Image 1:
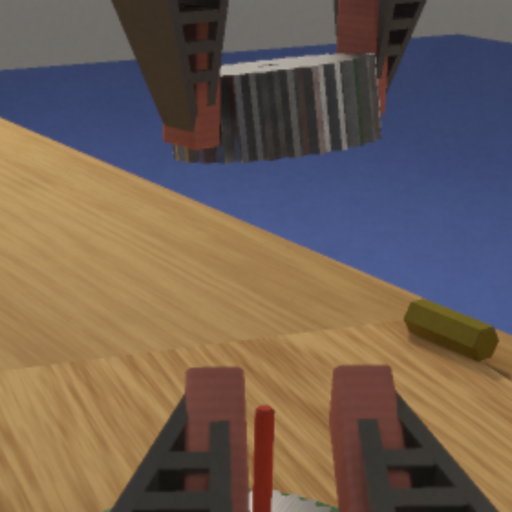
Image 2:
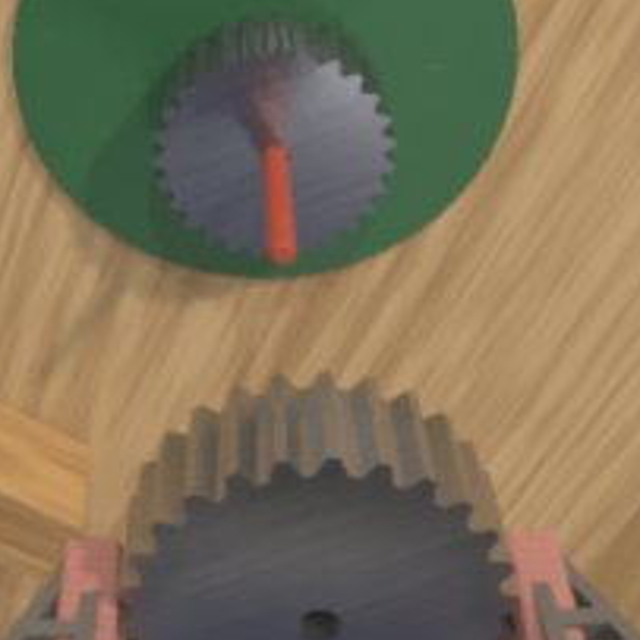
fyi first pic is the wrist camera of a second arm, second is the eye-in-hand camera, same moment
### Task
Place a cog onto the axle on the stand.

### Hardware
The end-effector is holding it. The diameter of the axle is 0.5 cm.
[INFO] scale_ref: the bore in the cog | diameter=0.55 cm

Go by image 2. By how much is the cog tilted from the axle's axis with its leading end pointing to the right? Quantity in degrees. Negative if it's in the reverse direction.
+1
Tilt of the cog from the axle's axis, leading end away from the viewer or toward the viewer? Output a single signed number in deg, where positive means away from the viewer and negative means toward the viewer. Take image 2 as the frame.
+9
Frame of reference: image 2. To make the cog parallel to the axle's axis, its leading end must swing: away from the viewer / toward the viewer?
Toward
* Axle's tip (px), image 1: (264, 407)
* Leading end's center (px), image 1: (277, 146)
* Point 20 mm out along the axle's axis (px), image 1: (267, 333)
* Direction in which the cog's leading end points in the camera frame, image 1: [0.11, 0.98, 0.19]
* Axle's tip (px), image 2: (281, 255)
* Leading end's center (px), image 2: (313, 531)
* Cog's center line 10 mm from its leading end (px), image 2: (316, 578)
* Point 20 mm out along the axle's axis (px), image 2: (286, 322)
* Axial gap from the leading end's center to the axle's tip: 67 mm
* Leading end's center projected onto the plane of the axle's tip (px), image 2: (291, 255)
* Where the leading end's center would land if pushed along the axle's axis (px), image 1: (269, 406)
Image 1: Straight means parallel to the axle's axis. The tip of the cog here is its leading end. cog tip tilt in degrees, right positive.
8
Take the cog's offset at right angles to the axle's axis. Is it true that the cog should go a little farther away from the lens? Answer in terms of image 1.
No
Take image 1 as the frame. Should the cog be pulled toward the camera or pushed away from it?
pulled
